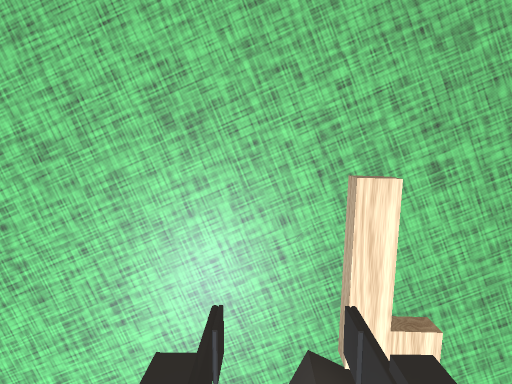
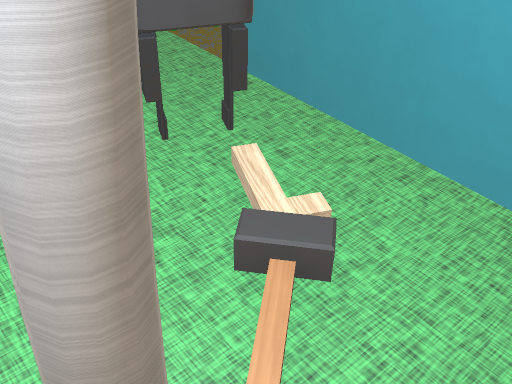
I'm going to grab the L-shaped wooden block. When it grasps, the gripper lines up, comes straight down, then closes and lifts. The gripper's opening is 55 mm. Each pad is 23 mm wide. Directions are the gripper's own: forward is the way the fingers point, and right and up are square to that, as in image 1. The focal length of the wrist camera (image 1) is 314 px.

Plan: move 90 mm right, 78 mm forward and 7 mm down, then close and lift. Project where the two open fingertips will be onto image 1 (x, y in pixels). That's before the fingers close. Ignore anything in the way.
(365, 277) and (443, 277)

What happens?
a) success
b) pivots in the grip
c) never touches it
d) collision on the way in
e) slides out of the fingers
d

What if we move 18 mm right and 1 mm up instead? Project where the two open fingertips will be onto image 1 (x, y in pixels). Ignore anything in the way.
(263, 327) and (384, 328)

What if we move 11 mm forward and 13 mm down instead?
(227, 340) and (337, 341)

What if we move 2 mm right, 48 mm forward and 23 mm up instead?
(236, 248) and (328, 249)
